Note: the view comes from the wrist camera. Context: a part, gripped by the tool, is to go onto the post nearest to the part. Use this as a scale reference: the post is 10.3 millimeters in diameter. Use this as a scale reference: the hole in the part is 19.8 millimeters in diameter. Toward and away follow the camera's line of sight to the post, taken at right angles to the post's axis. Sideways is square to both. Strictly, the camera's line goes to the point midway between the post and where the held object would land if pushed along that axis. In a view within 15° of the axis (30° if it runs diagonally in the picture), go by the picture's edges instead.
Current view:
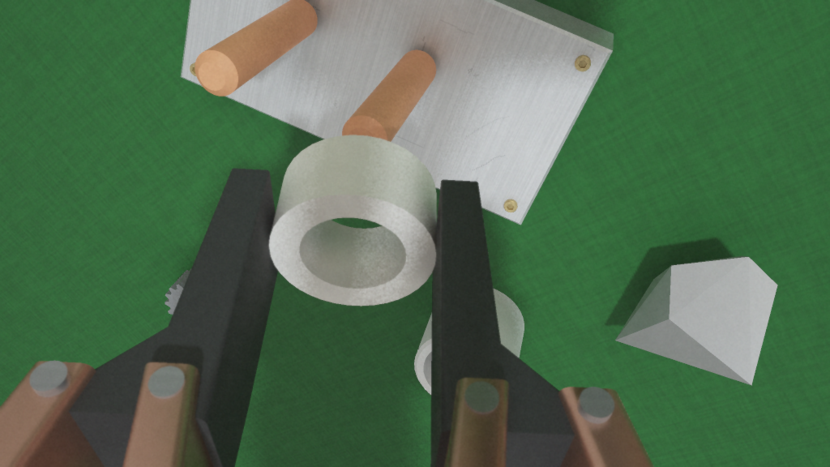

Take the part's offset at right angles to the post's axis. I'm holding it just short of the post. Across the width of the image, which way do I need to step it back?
To the left.
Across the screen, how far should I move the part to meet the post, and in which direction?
6.1 mm to the left
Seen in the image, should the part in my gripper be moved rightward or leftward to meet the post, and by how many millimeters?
Leftward, 6.1 mm
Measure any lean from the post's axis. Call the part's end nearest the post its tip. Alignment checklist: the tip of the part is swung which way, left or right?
left
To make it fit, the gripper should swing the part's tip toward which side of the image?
Right
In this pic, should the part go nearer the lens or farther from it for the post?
Nearer
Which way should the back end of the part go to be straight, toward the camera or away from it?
Toward the camera, by 5°.
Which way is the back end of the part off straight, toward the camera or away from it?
Away from the camera, by 5°.
